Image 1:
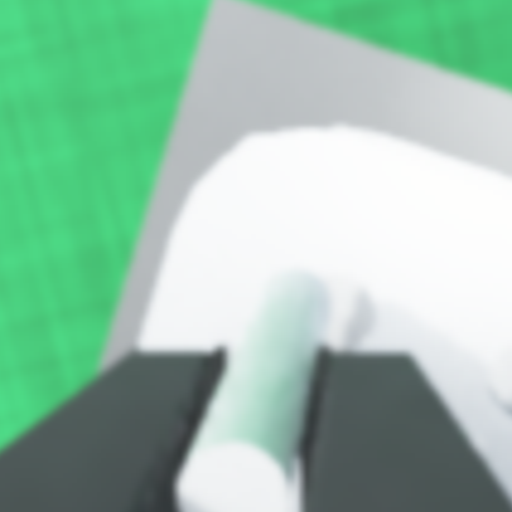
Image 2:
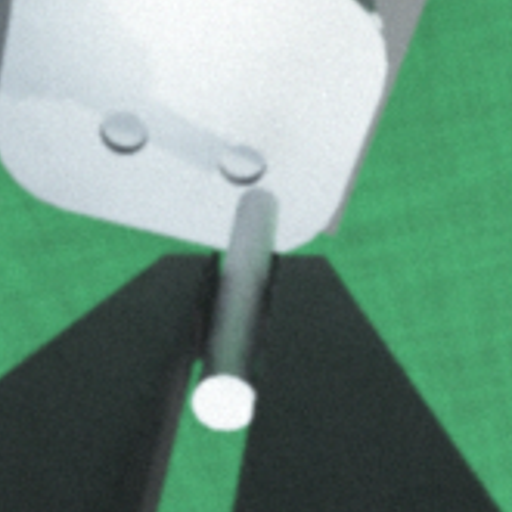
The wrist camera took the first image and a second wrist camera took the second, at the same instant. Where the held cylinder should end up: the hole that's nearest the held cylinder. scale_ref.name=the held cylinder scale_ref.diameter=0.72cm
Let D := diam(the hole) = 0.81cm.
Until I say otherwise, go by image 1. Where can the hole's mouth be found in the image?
(337, 313)

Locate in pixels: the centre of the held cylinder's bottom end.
(296, 303)

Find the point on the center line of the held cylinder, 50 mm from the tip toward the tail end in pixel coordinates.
(245, 458)

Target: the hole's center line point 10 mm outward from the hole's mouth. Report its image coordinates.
(325, 323)

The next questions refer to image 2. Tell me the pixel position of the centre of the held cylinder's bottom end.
(258, 207)

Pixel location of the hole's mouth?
(242, 165)

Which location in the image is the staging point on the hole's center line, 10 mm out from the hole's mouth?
(241, 193)

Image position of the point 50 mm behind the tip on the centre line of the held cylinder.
(231, 365)

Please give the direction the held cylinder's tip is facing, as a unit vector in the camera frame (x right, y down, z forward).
[0.00, -0.45, 0.89]

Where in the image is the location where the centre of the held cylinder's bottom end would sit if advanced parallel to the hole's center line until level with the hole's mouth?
(258, 176)

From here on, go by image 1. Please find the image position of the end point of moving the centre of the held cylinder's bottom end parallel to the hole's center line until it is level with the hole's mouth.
(310, 292)

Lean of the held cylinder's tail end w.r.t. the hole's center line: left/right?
Right

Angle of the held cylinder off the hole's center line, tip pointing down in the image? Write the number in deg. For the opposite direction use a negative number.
-7

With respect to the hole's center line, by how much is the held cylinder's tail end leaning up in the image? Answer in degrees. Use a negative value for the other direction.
-7

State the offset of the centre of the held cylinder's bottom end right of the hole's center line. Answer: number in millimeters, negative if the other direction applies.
-2.7

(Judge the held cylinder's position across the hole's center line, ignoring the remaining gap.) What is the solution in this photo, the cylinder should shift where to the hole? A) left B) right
B

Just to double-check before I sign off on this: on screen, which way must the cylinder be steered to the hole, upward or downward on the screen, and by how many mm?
Downward, 2.0 mm

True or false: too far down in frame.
False
